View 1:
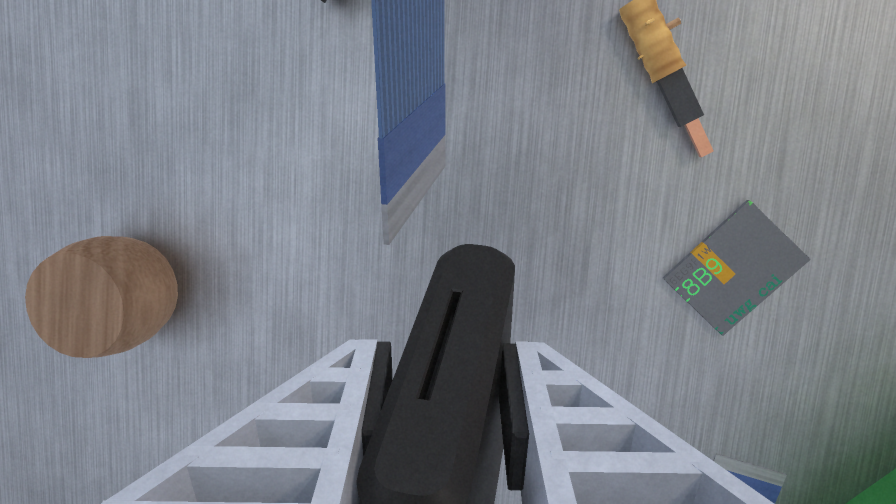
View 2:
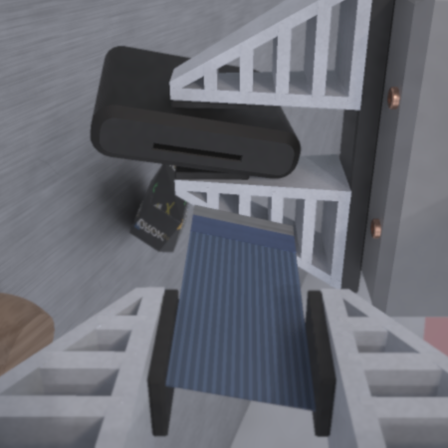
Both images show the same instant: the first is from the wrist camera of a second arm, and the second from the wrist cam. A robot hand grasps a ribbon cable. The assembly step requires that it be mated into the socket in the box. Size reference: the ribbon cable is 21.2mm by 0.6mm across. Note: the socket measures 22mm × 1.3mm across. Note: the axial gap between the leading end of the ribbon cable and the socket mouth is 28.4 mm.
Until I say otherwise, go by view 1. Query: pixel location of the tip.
[418, 199]

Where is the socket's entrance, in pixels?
[441, 338]

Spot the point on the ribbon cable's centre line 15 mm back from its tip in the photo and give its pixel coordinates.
[415, 53]

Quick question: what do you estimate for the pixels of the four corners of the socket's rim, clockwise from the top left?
[453, 289], [461, 290], [428, 398], [418, 396]

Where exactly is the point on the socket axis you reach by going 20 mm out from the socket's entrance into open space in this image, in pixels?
[438, 225]

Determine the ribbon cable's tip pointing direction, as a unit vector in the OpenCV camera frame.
[0.00, 0.88, 0.48]

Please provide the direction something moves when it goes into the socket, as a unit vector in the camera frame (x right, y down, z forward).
[0.02, 0.80, 0.60]

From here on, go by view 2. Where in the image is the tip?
[243, 216]

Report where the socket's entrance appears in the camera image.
[198, 152]

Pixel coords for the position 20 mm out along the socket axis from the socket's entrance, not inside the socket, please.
[204, 192]

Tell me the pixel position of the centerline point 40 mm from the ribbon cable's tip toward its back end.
[242, 352]

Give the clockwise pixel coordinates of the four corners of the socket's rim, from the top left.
[153, 143], [241, 156], [240, 161], [153, 148]

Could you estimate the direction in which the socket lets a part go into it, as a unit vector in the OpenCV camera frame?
[-0.16, -0.50, 0.85]

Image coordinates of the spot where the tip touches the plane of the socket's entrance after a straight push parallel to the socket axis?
[227, 157]

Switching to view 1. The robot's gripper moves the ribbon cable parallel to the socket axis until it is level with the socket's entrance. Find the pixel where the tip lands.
[428, 378]

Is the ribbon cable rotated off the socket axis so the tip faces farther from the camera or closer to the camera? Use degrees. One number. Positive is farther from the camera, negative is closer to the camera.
-8

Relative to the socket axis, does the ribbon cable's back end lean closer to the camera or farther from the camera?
Farther

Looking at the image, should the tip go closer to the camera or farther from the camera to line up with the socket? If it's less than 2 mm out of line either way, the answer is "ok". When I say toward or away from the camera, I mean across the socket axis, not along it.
Farther

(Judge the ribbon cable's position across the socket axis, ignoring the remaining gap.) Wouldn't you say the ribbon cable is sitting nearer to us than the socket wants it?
Yes

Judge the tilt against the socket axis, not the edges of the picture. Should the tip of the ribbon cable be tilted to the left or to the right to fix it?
The tip should be tilted to the right.

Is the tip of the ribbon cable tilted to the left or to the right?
The tip is tilted to the left.

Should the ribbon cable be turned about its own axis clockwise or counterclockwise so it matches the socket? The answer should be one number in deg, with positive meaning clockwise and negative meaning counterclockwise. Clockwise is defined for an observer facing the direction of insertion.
-1

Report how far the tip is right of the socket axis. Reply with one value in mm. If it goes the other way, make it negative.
-2

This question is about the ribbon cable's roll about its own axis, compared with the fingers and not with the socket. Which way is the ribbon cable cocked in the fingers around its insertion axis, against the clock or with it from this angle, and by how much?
With the clock, 13°

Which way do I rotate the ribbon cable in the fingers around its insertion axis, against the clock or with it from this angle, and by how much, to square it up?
Against the clock, 13°
